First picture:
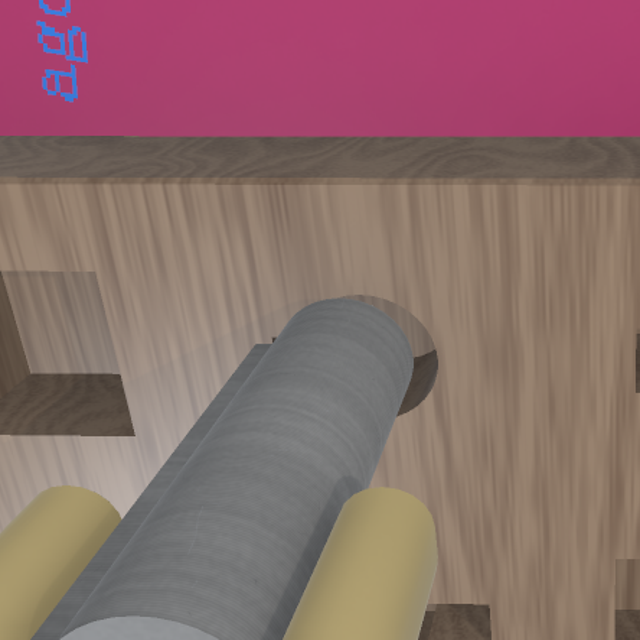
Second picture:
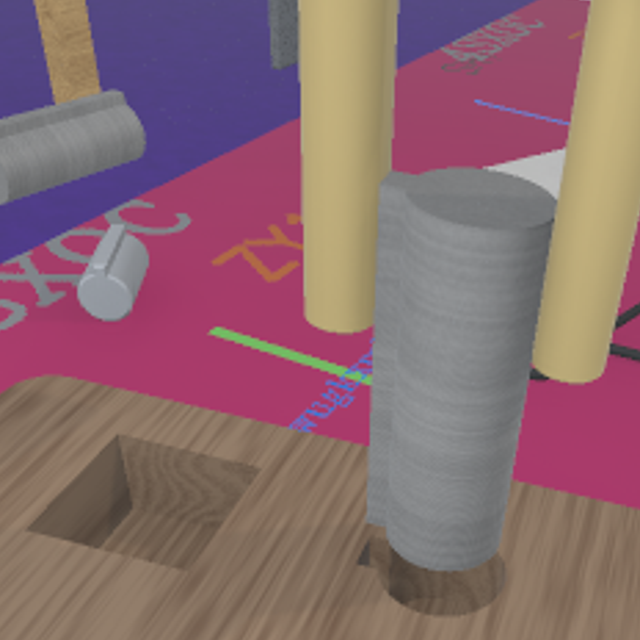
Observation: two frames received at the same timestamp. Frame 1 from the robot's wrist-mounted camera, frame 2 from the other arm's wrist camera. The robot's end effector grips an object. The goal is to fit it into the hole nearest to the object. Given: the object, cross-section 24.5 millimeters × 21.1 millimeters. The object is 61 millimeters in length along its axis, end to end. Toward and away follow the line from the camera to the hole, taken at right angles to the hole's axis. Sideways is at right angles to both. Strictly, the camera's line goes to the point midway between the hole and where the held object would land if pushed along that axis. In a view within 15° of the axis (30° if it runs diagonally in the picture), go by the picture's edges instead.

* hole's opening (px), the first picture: x=366, y=359
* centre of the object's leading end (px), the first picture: x=346, y=358
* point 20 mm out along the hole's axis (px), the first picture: x=329, y=431
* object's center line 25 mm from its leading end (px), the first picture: x=292, y=457
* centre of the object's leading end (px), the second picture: x=443, y=530
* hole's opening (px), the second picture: x=442, y=568
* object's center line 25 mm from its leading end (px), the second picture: x=457, y=416
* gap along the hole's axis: 5.9 mm
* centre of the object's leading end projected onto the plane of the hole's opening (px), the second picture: x=441, y=554
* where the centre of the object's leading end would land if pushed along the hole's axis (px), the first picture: x=357, y=339
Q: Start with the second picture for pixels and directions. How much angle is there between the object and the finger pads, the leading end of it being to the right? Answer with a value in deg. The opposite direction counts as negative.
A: -1
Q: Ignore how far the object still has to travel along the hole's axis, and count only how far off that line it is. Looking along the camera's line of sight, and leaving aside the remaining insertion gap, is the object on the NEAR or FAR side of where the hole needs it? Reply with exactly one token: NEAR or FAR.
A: FAR
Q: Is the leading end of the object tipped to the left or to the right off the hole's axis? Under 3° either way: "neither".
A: neither
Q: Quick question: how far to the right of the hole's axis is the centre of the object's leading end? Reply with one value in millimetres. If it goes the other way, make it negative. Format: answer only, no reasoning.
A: -0.5
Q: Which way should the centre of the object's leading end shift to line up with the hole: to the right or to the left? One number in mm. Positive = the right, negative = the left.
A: 0.5
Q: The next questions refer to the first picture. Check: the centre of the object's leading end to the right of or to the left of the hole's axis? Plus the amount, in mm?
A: left, 2.9 mm
